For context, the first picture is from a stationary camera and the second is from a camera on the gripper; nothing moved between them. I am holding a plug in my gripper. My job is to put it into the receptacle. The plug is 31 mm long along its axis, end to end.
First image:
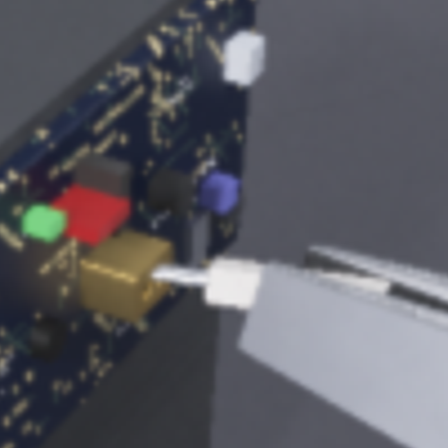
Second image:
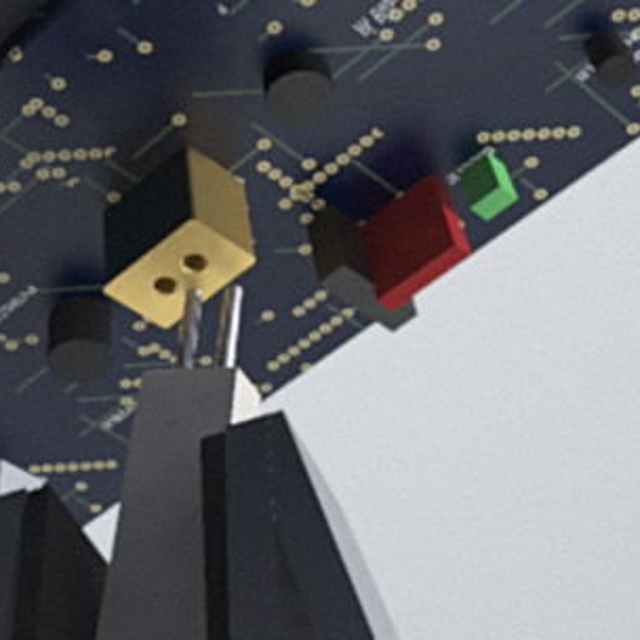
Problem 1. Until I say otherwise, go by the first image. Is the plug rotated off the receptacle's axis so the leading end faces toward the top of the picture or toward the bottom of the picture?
Down
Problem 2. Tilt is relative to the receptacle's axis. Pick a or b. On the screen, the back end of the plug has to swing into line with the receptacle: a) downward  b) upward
a
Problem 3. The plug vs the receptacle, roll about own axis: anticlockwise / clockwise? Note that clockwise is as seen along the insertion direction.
Clockwise
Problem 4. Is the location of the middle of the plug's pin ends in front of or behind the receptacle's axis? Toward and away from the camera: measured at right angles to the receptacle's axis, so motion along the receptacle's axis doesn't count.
In front
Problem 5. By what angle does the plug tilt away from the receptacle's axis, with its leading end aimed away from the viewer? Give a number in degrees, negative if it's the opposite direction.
-15
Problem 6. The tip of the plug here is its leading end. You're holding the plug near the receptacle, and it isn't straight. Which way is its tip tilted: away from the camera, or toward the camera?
toward
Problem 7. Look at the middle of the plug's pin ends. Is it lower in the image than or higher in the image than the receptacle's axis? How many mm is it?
Higher, 1.6 mm
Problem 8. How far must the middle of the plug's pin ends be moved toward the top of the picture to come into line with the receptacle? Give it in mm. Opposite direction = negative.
-1.6
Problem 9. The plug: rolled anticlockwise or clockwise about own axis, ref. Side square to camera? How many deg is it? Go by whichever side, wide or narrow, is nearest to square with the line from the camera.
Can't tell exactly from this view: probably between 14° clockwise and 42° anticlockwise. A closer look or another angle would help.
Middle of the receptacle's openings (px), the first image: [153, 283]
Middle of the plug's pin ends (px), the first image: [156, 272]
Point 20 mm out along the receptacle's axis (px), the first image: [289, 327]
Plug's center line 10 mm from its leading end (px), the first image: [230, 282]
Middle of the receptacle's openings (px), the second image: [179, 275]
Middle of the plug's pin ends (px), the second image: [213, 291]
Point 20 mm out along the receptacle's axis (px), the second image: [198, 515]
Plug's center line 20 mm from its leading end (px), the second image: [176, 563]
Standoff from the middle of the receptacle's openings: 0.9 mm
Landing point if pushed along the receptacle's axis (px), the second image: [212, 282]
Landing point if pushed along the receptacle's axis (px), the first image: [150, 270]
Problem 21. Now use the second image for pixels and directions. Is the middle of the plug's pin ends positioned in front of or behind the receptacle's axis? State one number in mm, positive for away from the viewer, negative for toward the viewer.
+1.3
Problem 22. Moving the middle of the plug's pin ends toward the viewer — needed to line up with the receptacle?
Yes
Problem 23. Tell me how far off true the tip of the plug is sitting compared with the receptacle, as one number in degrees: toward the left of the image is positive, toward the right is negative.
-13°
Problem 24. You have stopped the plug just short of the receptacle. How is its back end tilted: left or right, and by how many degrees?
Left, 13°
